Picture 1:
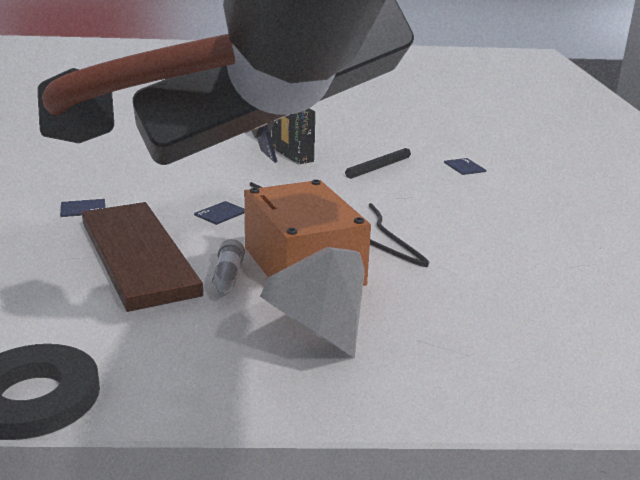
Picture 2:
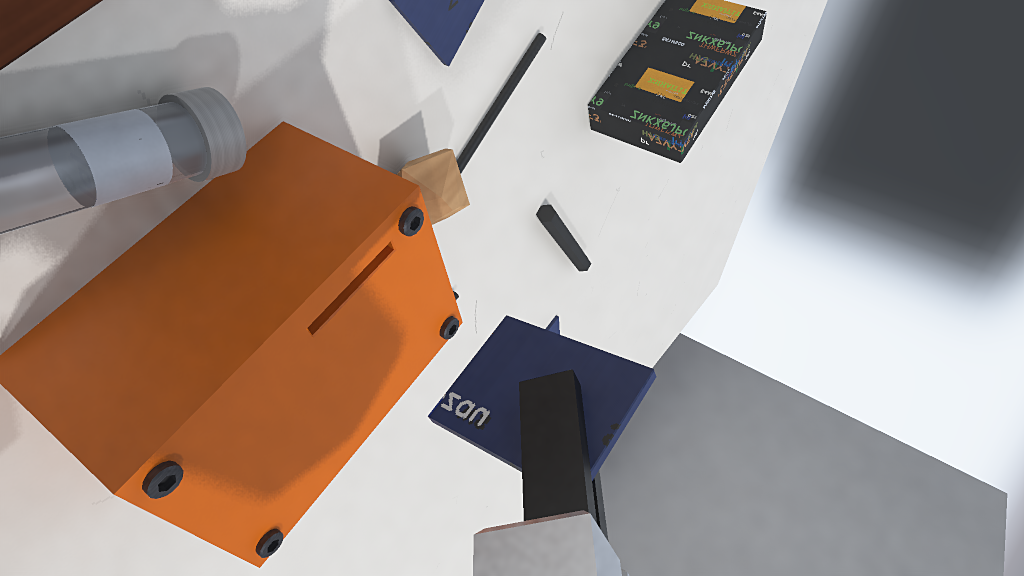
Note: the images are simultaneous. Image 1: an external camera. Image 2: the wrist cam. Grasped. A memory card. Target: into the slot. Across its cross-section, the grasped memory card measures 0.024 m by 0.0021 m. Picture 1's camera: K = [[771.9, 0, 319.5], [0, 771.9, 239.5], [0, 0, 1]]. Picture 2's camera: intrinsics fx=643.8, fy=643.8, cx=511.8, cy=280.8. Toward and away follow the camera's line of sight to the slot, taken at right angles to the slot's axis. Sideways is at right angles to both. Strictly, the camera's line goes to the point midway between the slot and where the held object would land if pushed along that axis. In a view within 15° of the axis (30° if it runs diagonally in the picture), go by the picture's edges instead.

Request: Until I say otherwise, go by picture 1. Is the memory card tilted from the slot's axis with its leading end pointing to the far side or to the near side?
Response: Far side
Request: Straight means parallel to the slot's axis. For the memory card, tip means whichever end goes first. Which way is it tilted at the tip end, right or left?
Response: right
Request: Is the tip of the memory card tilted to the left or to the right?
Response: The tip is tilted to the right.
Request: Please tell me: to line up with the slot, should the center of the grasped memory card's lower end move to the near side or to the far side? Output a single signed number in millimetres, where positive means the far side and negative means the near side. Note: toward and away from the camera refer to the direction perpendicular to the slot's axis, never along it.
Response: 1.5
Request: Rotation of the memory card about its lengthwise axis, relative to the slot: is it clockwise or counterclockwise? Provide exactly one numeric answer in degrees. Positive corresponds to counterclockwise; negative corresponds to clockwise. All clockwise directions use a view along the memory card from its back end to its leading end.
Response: 1
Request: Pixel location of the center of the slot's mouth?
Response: [267, 201]
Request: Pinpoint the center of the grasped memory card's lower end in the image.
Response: [269, 156]
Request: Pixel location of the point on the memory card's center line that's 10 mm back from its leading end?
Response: [264, 141]
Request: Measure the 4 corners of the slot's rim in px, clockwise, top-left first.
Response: [259, 194], [263, 194], [277, 208], [272, 209]
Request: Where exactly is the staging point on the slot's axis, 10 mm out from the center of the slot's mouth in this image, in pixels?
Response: [268, 187]
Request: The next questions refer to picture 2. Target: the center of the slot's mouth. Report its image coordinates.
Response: [353, 287]
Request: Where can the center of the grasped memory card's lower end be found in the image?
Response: [470, 366]
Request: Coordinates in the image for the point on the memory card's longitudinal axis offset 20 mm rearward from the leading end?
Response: [556, 405]
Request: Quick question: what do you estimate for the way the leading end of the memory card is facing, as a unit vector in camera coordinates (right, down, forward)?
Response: [-0.75, -0.24, 0.62]
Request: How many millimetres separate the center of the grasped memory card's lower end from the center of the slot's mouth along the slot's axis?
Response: 31.3 mm
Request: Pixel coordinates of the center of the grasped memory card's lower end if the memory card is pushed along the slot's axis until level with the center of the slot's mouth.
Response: [348, 293]
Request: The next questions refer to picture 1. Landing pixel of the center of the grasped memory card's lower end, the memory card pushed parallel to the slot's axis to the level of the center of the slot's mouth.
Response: [269, 202]
